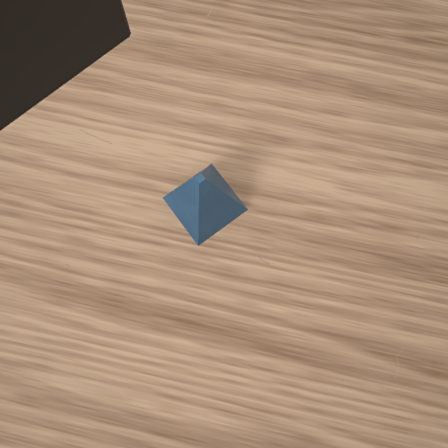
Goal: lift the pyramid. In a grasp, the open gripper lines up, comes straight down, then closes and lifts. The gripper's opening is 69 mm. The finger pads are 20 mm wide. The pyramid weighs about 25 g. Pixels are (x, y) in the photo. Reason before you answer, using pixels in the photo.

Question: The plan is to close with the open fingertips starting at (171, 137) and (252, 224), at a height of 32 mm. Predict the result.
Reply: Way in: clear.
The fingers overlap it by 15 mm from their tips.
Width at the pads: 15 mm
Once gripped, the pads press on it about 20° from head-on.
Weight: about 25 g
Center of mass: (203, 197), 2 mm horizontally from the middle of where it's gripped
The pads can hold that.
Answer: It's held firmly, and lifts cleanly.
